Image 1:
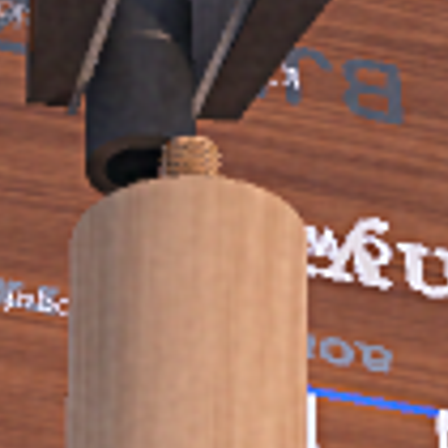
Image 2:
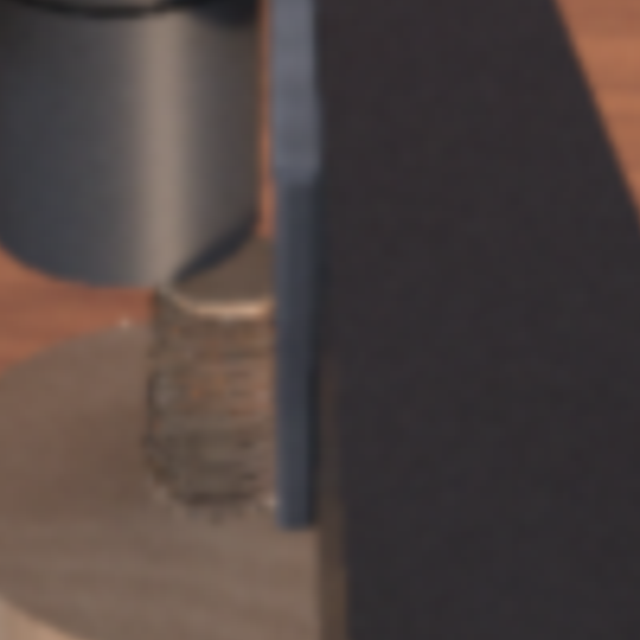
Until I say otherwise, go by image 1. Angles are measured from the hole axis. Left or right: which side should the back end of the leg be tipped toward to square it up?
Right
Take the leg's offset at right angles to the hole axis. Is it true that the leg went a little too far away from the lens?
No
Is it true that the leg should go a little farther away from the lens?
Yes
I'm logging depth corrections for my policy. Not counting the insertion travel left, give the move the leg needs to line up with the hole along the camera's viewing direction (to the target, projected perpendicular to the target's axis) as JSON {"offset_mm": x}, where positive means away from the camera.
{"offset_mm": 3}
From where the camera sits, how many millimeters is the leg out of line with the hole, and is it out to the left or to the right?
5 mm, to the right
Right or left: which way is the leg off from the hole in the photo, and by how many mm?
Right, 5 mm
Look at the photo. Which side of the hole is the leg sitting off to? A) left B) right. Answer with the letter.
B
